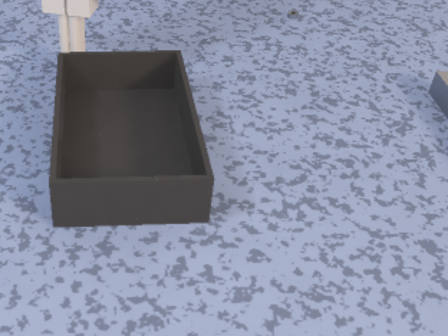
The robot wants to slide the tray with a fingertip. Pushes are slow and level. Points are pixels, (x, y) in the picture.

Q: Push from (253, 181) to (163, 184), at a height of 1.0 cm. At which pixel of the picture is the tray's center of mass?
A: (124, 134)

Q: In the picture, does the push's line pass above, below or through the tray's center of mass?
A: Below it

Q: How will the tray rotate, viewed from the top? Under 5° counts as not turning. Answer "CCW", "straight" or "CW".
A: CW
